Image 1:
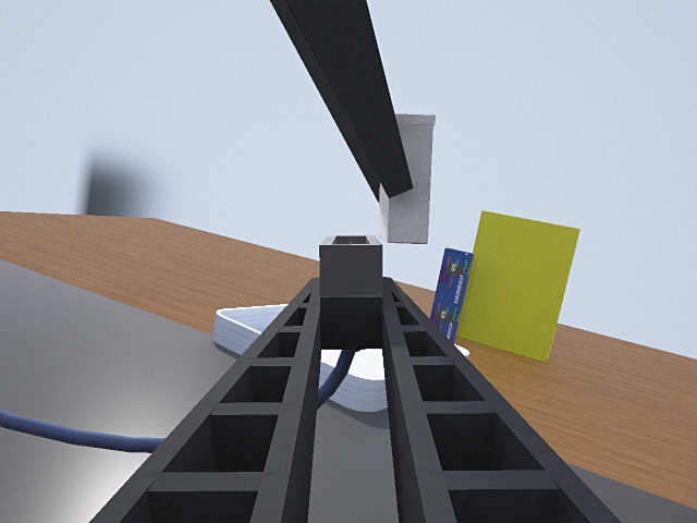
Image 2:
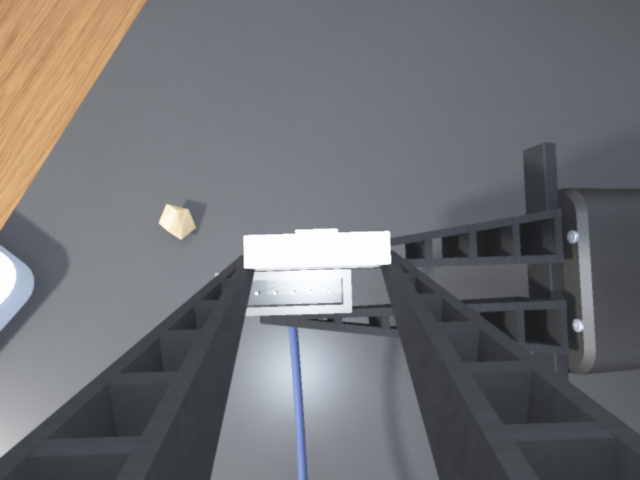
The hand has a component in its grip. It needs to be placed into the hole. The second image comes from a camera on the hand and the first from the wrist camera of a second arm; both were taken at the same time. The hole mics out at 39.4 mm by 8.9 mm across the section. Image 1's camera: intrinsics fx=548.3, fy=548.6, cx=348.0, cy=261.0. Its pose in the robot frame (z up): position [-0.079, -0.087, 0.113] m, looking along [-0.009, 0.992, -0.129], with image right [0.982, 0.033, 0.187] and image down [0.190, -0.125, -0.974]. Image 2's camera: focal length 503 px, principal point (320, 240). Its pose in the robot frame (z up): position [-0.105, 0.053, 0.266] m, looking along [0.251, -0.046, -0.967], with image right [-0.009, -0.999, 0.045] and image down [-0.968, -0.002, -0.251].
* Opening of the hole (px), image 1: (350, 239)
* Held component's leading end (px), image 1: (399, 239)
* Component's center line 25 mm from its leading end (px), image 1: (403, 135)
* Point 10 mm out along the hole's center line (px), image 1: (350, 201)
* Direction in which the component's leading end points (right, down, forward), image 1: [-0.03, 1.00, 0.08]
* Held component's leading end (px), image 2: (317, 256)
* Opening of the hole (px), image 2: (283, 292)
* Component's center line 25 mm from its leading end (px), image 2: (317, 250)
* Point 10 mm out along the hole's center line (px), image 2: (281, 294)
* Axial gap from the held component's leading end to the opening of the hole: 1 mm
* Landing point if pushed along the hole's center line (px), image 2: (317, 256)
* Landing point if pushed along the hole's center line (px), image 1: (399, 241)

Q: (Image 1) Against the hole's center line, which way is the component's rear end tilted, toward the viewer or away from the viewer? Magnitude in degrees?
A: Away, 1°

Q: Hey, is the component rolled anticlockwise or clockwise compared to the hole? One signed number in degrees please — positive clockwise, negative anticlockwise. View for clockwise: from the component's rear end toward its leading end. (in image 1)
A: 0

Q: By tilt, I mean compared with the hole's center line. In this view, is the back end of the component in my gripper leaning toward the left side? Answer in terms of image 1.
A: No

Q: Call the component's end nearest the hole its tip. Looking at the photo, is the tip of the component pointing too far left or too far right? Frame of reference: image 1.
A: It's pointing too far left.

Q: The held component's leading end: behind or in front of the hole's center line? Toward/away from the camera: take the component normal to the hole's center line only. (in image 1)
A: In front

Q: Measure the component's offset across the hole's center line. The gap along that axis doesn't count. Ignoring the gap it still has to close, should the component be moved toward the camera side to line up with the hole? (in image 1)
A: No

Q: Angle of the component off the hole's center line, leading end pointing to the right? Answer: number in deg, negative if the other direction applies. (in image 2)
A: 1

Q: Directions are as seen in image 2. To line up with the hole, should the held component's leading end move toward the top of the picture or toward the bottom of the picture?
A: Down

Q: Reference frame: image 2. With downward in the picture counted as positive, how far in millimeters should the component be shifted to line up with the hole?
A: +12 mm
